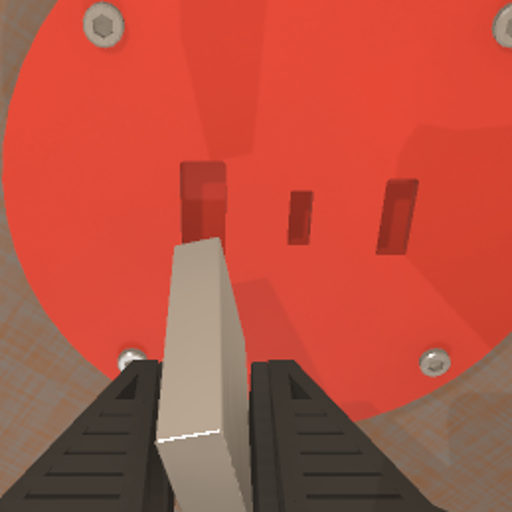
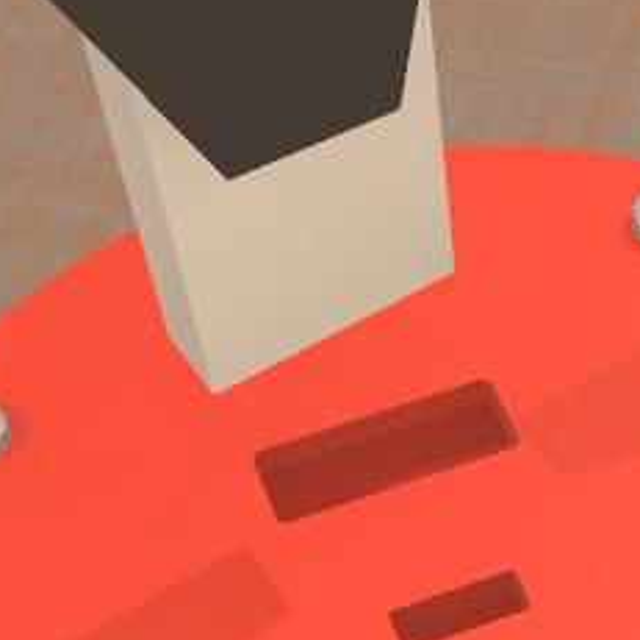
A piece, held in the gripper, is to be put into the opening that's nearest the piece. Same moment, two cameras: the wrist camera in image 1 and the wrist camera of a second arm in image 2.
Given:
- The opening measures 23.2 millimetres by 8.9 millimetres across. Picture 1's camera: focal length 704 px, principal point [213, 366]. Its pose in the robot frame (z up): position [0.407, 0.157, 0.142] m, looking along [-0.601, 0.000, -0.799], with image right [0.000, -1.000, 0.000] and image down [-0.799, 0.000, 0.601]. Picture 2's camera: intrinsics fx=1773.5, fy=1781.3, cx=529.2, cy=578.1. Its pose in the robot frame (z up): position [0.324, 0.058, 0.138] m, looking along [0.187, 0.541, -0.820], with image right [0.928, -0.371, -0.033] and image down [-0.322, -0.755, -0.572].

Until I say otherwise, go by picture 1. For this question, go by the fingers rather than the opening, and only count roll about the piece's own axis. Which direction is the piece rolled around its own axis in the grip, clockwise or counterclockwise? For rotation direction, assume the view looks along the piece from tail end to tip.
counterclockwise
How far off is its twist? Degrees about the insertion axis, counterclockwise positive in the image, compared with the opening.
+13
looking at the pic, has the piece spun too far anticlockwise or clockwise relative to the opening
anticlockwise
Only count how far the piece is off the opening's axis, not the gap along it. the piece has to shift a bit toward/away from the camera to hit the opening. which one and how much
toward, 4.4 mm
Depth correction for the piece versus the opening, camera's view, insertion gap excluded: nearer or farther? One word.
nearer
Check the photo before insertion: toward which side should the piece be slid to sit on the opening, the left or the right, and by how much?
The left, 1.7 mm
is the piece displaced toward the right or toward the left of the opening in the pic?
toward the right
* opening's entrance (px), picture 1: [203, 218]
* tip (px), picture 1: [211, 296]
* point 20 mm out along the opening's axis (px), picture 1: [202, 268]
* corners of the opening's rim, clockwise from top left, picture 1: [179, 161], [226, 161], [225, 270], [182, 270]
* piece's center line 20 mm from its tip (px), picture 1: [210, 365]
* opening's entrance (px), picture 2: [386, 449]
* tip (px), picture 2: [313, 302]
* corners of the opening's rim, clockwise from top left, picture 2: [250, 453], [488, 376], [522, 444], [279, 525]
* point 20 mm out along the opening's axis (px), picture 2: [362, 294]
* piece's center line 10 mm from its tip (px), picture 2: [295, 209]
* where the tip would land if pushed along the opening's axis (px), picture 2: [346, 477]
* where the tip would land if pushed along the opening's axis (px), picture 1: [211, 238]
